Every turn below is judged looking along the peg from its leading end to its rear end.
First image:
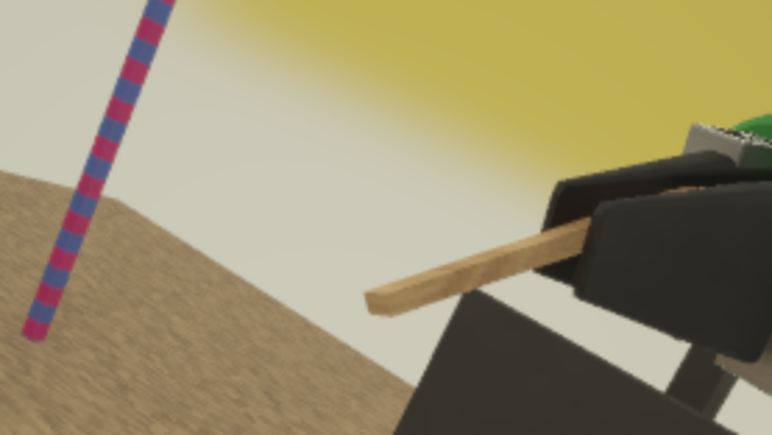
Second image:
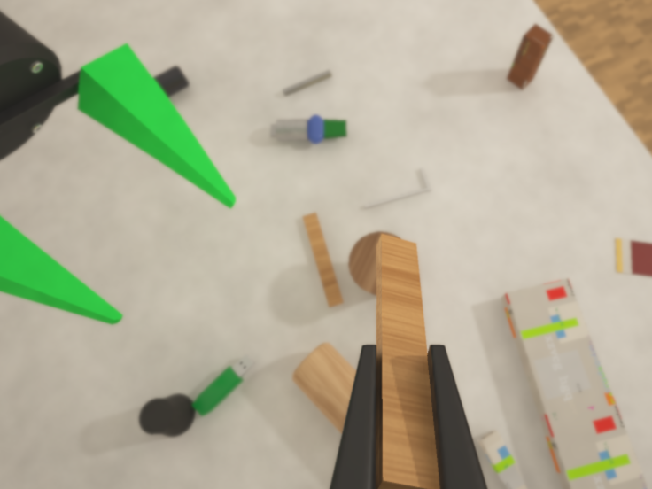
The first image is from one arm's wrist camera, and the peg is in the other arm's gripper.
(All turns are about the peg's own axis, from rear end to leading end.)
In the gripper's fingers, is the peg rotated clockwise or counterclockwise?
Counterclockwise

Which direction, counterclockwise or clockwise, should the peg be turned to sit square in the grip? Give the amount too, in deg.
Clockwise, 18.9 degrees
